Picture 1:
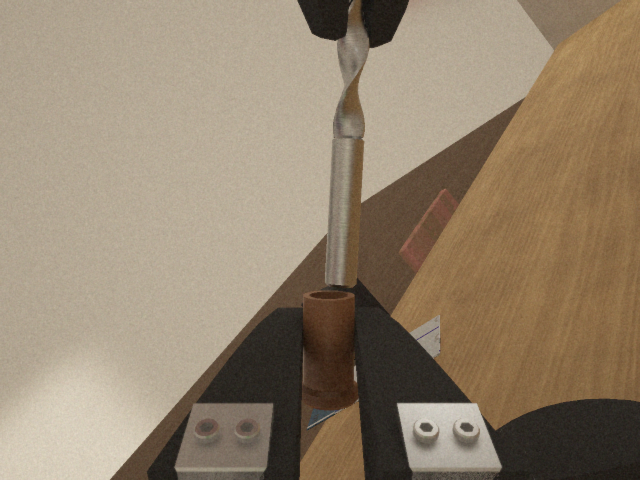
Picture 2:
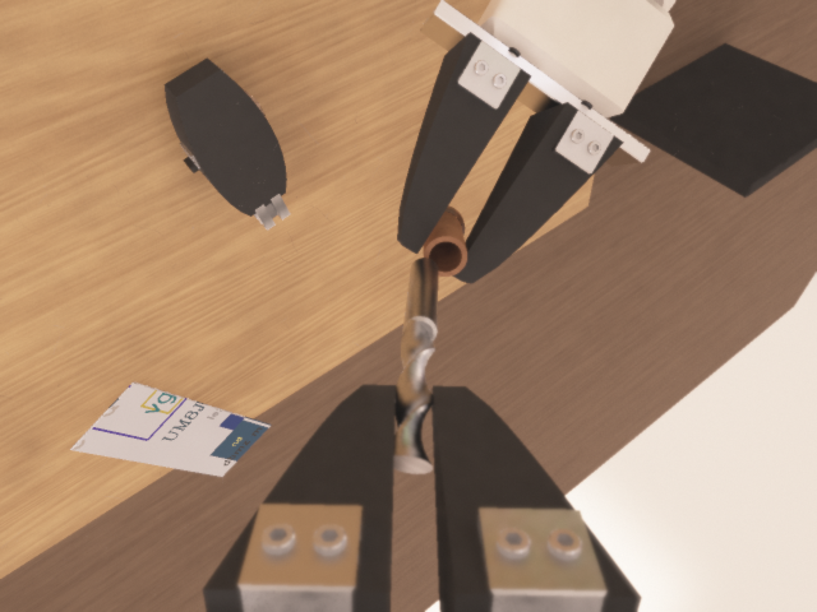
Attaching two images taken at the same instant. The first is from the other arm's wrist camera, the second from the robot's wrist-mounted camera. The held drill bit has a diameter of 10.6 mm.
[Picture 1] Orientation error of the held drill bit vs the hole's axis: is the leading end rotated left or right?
left

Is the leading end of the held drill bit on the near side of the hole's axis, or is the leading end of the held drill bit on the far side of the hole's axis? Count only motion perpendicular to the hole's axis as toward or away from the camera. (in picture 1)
far side

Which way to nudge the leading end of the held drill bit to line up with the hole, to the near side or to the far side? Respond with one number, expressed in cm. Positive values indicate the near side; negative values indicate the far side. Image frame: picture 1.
+0.82

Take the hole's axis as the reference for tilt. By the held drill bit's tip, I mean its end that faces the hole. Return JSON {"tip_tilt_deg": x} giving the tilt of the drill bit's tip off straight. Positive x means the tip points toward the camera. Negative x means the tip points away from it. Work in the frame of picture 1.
{"tip_tilt_deg": 2}

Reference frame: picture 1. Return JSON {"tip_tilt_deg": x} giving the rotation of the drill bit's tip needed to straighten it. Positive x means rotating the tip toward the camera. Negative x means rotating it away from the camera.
{"tip_tilt_deg": -2}
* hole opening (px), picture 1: (328, 295)
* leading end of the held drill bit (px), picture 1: (340, 286)
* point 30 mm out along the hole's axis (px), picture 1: (328, 200)
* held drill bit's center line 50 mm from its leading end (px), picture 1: (348, 135)
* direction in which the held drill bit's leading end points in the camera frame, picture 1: [-0.05, 1.00, 0.06]
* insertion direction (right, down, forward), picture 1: [0.00, 1.00, 0.08]
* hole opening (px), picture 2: (445, 256)
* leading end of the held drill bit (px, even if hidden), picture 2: (424, 269)
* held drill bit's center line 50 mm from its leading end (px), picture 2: (419, 334)
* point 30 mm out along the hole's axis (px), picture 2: (450, 291)
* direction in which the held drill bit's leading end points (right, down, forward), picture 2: [0.06, -0.44, 0.89]
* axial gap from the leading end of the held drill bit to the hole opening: 0.15 cm
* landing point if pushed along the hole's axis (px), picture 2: (424, 268)
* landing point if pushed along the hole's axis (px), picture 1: (340, 290)

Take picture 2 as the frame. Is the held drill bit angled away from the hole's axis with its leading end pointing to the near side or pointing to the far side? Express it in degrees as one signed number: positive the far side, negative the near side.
+1
